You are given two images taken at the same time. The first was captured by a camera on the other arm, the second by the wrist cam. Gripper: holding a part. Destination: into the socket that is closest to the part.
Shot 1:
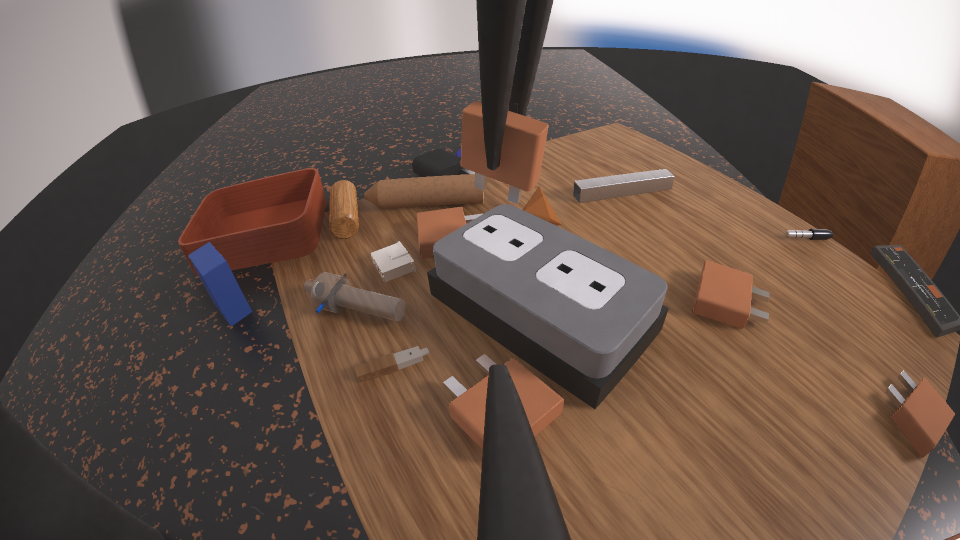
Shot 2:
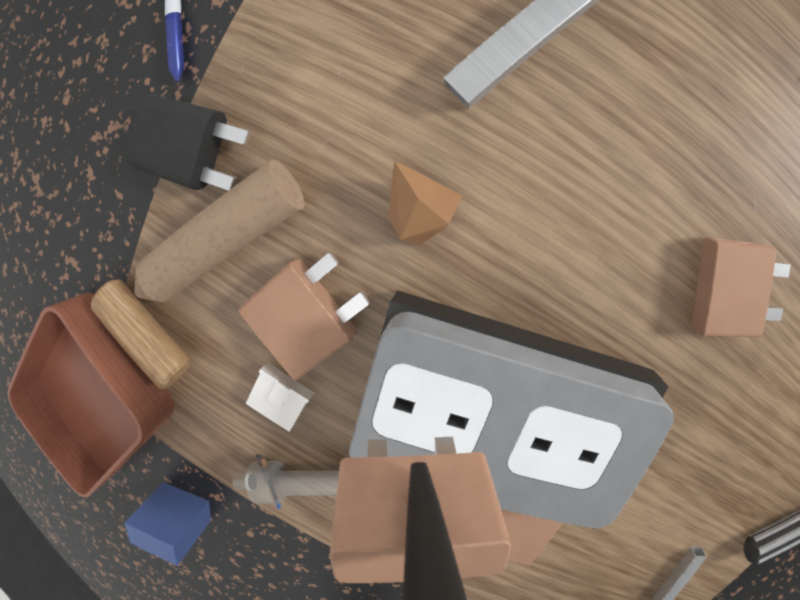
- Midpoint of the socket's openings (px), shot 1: x=502, y=235
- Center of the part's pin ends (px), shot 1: x=497, y=194
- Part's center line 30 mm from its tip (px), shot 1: x=501, y=151
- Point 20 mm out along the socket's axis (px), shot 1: x=501, y=207
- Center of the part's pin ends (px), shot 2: x=410, y=442
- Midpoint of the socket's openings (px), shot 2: x=430, y=413
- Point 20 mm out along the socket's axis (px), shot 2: x=426, y=441
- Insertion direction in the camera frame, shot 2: [0.15, -0.25, 0.96]
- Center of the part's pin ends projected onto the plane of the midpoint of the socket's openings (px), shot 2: x=419, y=405
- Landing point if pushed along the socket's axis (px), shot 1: x=498, y=231
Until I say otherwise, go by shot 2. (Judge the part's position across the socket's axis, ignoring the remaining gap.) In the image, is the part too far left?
Yes
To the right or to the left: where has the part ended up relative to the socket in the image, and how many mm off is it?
To the left, 5.1 mm
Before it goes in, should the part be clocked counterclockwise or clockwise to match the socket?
clockwise
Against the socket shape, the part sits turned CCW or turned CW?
CCW
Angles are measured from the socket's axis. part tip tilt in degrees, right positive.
-10.9
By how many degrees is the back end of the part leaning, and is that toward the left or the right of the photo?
10.9°, toward the right.
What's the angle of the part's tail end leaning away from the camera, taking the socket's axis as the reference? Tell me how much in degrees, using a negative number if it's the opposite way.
3.4
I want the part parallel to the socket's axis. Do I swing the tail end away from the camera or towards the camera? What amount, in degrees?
Towards, 3.4°
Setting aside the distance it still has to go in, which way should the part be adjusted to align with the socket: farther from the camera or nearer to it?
Farther
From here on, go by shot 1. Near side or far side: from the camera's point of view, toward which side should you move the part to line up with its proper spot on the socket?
Near side
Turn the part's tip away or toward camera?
toward
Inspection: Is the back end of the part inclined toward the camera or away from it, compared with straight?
The back end is inclined 9.3° toward the camera.
